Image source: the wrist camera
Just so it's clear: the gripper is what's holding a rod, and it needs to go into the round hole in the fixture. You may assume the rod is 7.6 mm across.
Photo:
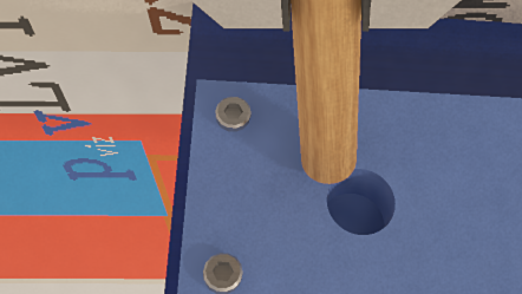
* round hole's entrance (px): [361, 201]
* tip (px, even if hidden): [328, 161]
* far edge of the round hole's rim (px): [370, 171]
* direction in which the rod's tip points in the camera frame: [0.01, 0.62, 0.78]
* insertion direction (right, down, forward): [-0.12, 0.57, 0.81]
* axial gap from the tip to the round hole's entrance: 1 mm
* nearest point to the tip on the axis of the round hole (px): [362, 197]
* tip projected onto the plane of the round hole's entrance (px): [327, 165]

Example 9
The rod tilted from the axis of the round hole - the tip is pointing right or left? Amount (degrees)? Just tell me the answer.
right, 8.0 degrees

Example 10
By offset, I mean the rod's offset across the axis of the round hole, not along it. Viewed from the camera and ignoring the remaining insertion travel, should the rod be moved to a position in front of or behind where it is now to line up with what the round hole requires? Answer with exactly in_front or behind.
in_front

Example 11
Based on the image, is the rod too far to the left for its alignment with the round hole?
Yes

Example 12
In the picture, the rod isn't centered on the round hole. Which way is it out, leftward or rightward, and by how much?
Leftward, 6 mm

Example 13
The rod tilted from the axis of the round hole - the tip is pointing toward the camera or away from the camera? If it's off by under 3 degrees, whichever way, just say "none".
none
